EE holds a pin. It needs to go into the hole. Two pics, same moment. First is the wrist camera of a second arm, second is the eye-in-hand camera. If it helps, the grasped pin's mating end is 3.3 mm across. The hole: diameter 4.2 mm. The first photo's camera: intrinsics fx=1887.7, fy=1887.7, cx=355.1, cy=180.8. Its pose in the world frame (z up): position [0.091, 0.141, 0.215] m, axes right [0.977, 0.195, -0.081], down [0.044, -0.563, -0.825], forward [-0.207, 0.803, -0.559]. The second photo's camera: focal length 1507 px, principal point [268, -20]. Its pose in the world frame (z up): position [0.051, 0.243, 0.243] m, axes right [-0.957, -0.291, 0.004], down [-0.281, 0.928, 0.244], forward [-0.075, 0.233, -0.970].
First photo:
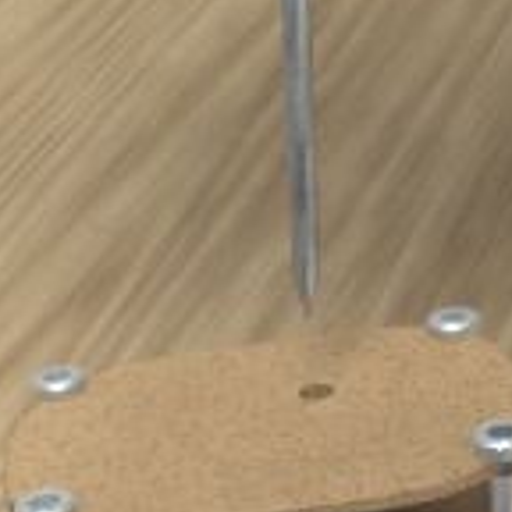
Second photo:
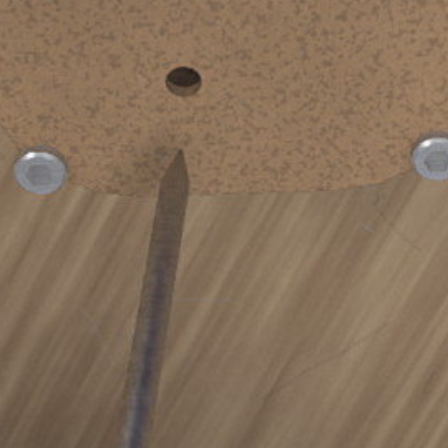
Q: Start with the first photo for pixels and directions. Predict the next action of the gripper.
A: Tilt the pin's rear end 5 degrees to the left and 11 degrees nearer to the camera, pivoting on its tip. Shift the pin 4.3 mm nearer to the camera. Then push it straight in.
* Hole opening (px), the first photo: [316, 391]
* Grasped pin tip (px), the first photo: [308, 317]
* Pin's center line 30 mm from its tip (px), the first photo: [297, 51]
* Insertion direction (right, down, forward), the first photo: [0.11, 0.94, 0.31]
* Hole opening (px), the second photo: [183, 81]
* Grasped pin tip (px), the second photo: [180, 150]
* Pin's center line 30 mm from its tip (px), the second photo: [143, 378]
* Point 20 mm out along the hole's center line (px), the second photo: [176, 190]
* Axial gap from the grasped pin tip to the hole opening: 7.3 mm
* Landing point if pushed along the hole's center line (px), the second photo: [183, 112]
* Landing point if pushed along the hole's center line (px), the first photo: [316, 376]
